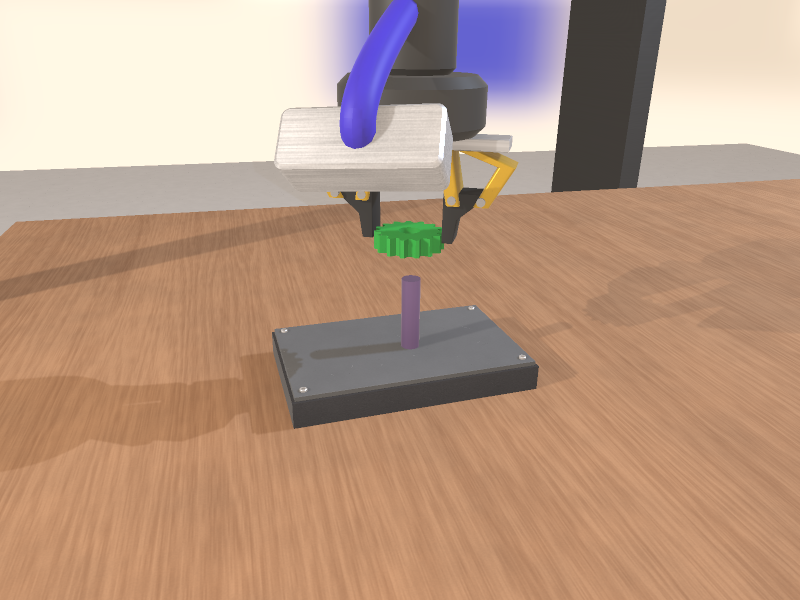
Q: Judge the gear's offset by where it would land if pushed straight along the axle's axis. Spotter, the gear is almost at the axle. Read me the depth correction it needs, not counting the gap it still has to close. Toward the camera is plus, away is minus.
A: -5.0 mm

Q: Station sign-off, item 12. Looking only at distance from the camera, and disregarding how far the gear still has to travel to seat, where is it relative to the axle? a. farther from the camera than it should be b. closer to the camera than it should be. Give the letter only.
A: b

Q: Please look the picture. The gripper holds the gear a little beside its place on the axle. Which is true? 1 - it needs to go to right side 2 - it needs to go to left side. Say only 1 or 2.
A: 1

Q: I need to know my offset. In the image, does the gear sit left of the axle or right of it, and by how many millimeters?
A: Left of it, 1.5 mm
